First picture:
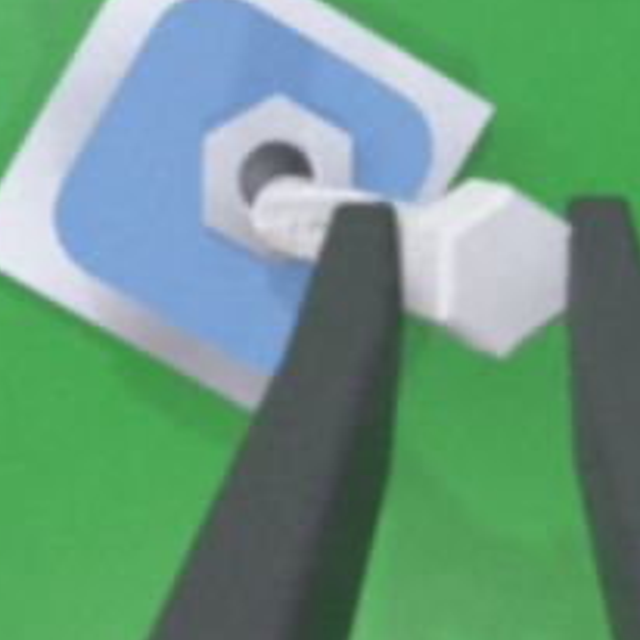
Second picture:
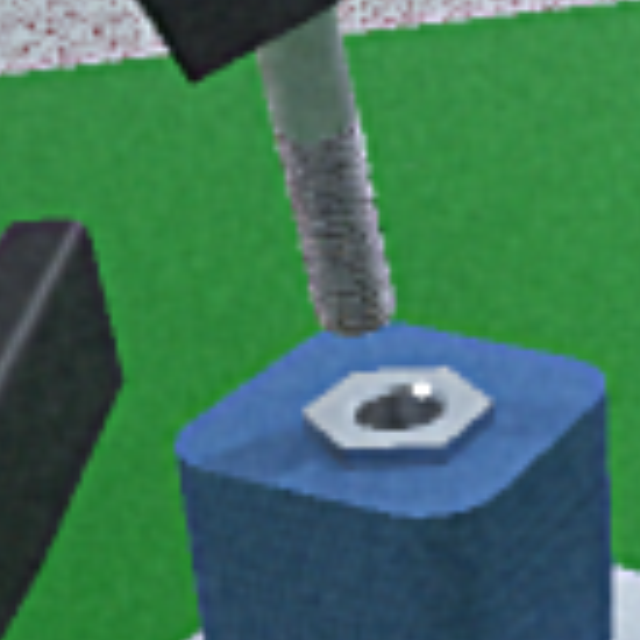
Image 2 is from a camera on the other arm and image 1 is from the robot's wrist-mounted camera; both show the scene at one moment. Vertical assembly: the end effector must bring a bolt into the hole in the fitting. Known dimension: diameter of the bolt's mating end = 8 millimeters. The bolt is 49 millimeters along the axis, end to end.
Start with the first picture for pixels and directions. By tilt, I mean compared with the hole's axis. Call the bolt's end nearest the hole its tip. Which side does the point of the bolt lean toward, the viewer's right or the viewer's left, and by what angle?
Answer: The viewer's left, 17°
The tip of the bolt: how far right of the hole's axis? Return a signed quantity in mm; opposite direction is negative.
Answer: 0.1
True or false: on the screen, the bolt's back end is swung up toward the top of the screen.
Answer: False
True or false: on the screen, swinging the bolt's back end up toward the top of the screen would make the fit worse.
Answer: False
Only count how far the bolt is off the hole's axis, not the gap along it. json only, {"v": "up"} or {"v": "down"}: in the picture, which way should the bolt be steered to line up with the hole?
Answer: {"v": "up"}
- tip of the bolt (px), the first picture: (285,212)
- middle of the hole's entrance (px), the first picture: (277,179)
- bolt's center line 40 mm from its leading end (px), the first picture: (457,259)
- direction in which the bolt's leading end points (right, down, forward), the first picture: [-0.53, -0.17, 0.83]
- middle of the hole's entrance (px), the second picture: (398,406)
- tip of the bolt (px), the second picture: (356,312)
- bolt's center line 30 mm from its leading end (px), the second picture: (304,71)
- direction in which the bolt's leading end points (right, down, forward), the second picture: [-0.01, 0.70, 0.71]
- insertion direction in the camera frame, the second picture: [-0.02, 0.88, 0.47]
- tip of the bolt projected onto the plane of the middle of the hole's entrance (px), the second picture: (365,409)
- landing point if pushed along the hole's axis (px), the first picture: (278,208)
